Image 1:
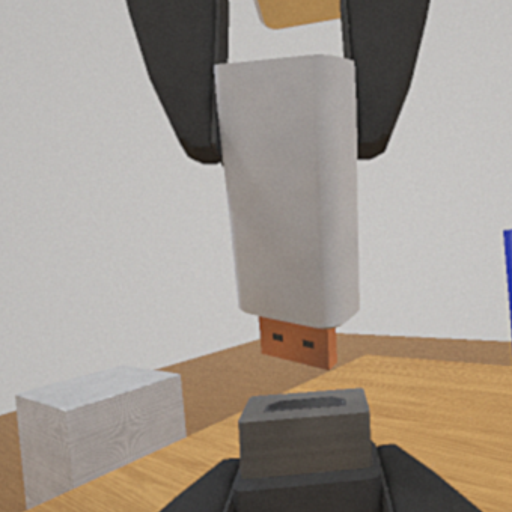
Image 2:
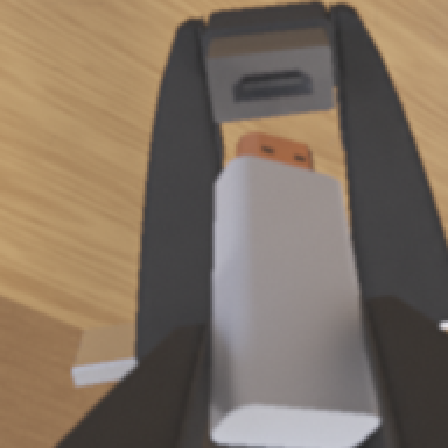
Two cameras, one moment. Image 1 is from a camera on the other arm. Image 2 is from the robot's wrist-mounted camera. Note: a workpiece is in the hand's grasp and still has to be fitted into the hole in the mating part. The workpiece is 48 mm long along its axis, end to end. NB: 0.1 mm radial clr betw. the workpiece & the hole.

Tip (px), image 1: (301, 357)
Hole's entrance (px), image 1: (306, 403)
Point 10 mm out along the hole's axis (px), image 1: (303, 352)
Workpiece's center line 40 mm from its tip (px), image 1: (286, 120)
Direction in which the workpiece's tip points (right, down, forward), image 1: [0.02, 0.96, 0.28]
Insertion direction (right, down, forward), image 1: [0.05, 1.00, 0.01]
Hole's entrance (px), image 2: (272, 85)
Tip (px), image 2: (277, 144)
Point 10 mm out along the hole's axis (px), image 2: (273, 110)
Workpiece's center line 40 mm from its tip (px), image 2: (293, 365)
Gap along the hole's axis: 10.7 mm
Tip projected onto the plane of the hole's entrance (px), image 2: (275, 116)
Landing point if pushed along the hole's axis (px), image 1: (304, 416)
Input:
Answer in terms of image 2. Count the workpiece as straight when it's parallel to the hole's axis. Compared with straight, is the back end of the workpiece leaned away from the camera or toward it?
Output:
Away from the camera
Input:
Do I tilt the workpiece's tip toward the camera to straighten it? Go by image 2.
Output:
No.
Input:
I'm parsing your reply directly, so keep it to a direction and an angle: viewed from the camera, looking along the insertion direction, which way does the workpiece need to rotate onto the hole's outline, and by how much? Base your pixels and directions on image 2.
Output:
counterclockwise 31°
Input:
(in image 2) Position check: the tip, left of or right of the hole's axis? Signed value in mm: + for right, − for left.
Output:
0.5
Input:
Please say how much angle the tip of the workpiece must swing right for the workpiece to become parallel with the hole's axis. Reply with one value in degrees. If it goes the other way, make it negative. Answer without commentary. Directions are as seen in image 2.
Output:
2
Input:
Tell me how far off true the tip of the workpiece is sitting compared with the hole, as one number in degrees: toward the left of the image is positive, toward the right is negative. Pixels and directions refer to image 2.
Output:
2°
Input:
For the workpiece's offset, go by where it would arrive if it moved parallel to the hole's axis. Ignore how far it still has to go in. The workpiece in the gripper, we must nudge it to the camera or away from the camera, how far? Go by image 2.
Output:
To the camera, 6.8 mm.
